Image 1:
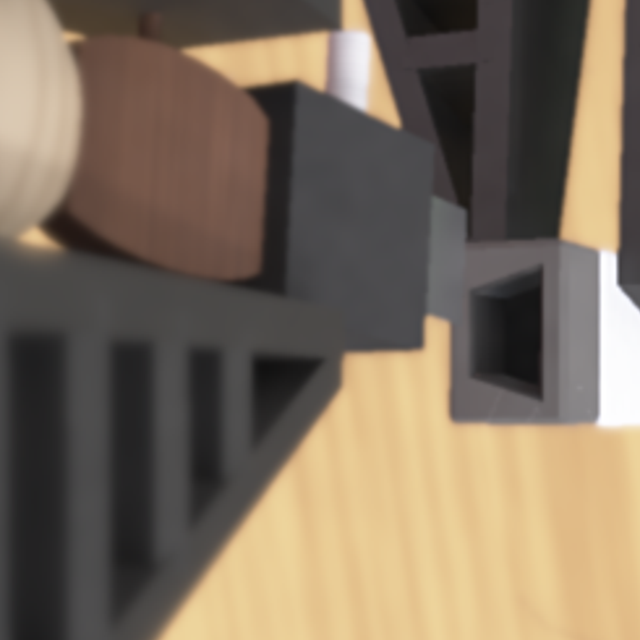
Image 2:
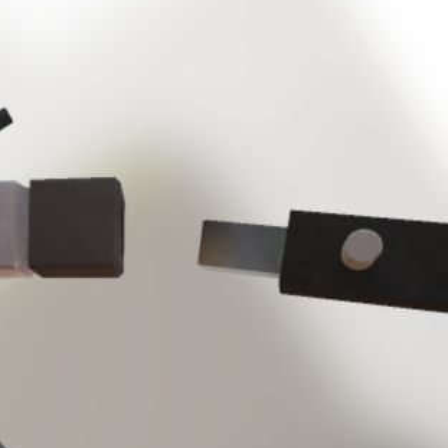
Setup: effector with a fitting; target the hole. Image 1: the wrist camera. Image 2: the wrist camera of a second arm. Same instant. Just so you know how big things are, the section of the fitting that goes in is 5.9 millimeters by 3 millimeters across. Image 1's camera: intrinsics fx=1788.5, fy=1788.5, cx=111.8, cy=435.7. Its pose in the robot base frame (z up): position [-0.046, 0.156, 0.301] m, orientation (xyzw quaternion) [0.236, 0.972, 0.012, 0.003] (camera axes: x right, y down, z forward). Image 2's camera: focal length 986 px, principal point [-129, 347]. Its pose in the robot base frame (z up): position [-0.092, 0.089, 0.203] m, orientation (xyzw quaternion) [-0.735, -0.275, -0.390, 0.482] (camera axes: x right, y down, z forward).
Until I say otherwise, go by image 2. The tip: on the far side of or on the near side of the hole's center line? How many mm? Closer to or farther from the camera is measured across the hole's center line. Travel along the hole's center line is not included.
Near side, 3.1 mm
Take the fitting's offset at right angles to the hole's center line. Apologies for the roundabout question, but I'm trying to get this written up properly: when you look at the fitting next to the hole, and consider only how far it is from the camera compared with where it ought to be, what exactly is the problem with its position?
It's too close to the camera
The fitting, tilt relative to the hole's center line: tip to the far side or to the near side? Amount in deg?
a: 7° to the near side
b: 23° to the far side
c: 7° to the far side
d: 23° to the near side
c
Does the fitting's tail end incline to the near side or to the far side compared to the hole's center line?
Near side
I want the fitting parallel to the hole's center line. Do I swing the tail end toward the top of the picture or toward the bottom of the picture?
Up
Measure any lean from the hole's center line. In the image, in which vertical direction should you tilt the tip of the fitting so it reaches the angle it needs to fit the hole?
Down
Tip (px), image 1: [438, 270]
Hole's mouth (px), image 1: [505, 332]
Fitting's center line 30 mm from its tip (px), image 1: [59, 130]
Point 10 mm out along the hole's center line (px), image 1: [439, 325]
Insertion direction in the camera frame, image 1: [0.51, -0.01, 0.86]
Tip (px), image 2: [203, 246]
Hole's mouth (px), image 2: [122, 230]
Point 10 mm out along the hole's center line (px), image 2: [263, 227]
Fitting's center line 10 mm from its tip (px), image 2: [357, 262]
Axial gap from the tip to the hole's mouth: 5.7 mm
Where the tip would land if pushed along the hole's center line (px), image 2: [120, 247]
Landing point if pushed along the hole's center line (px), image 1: [476, 277]
